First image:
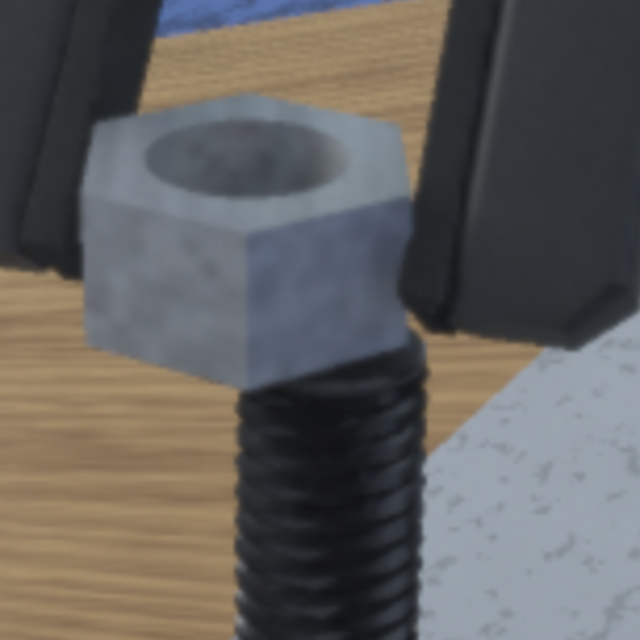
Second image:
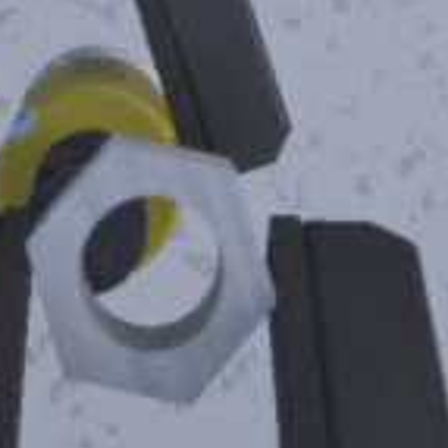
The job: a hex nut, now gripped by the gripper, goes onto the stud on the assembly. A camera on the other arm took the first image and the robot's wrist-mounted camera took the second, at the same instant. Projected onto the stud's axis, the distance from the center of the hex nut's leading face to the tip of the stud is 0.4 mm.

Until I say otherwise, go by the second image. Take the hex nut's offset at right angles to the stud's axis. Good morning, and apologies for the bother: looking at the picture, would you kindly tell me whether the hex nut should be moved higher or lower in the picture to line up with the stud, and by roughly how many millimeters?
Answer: Higher, by 1 mm
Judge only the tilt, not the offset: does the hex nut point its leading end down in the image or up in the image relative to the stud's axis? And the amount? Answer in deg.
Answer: down, 2.3 deg
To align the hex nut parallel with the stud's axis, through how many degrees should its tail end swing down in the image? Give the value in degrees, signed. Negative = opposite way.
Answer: 2.3
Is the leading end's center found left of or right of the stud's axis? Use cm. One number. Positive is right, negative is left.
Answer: 0.4
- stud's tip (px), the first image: [333, 342]
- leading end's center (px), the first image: [246, 308]
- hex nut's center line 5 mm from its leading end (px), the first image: [247, 198]
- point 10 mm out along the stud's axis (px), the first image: [338, 109]
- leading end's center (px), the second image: [149, 252]
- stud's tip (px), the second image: [84, 232]
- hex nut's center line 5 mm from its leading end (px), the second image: [150, 267]
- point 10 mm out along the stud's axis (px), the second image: [80, 268]
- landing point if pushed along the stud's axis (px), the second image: [149, 251]
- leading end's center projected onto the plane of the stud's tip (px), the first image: [246, 318]
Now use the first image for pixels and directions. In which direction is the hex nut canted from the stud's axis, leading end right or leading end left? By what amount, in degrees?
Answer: right, 0.1 deg
